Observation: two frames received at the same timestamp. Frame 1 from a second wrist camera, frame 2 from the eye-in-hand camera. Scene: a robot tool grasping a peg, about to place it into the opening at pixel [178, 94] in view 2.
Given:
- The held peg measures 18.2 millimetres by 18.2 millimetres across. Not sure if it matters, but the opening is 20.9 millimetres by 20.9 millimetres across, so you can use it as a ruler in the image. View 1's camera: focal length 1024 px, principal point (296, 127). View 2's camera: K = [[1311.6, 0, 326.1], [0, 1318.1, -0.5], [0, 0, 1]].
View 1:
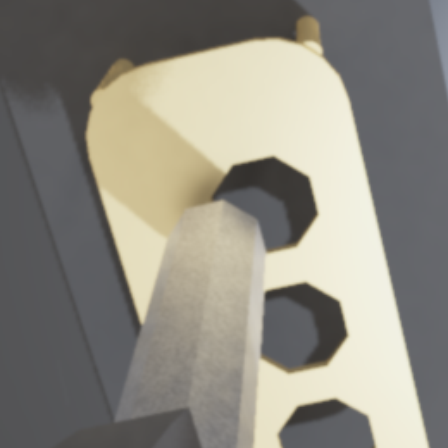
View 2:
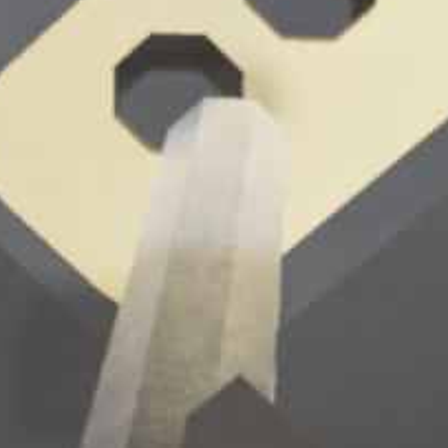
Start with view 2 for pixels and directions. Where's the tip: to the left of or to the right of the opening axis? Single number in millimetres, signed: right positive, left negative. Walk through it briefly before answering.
Tip at (228, 154), opening at (178, 94)
Gap along the axis ≈ 9.5 mm
Pushed straight in, it lands at (232, 129)
Its miss has a component of 60.5 px right
Scale that way ≈ 6.27 px/mm
Offset = 60.5 / 6.27 = 9.6 mm
Answer: +9.6
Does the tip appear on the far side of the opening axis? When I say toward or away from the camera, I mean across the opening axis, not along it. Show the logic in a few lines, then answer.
View 2: tip at (228, 154), opening at (178, 94)
View 1: tip at (216, 246), opening at (265, 206)
Let g be the gap along the axis, d the offset away from view 2's camera, and s the offset to the right in view 2
s ≈ 9.7 mm
In view 2 it looks 6.7 mm out along the axis: 0.38 g + 0.92 d - 0.05 s = 6.7
In view 1 it looks 8.5 mm out along the axis: 0.38 g - 0.57 d + 0.73 s = 8.5
Solving: g = 9.5 mm, d = 3.9 mm
Answer: yes
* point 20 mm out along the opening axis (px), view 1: (262, 247)
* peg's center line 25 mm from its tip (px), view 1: (206, 306)
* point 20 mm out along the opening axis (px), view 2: (163, 146)
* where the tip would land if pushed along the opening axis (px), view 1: (220, 227)
